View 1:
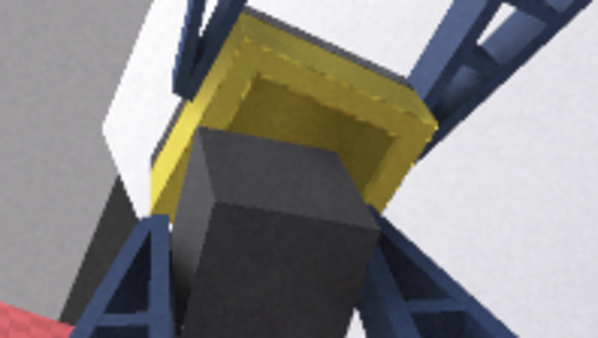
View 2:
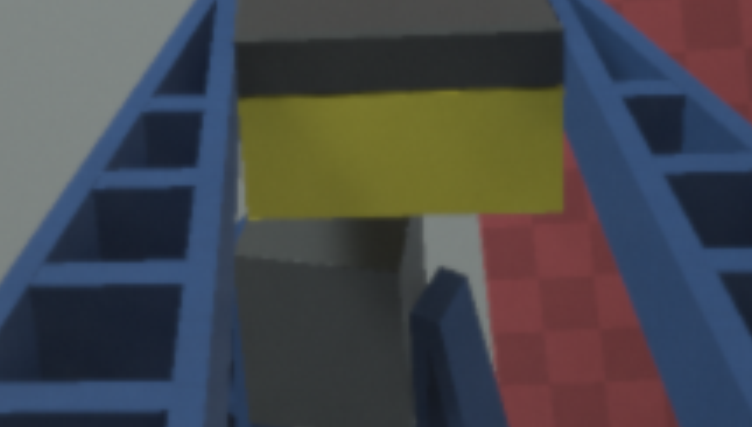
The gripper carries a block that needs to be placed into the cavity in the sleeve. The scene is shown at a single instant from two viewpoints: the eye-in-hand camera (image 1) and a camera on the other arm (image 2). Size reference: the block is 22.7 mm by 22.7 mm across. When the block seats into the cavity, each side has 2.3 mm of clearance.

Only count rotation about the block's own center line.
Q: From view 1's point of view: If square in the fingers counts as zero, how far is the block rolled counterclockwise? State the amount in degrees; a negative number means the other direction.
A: -16

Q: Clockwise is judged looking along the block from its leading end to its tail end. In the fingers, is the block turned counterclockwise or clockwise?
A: Counterclockwise

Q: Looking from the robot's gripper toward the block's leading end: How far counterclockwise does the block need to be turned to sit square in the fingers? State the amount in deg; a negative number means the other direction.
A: 16

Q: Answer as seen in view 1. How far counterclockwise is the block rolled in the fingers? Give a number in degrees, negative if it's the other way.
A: -16
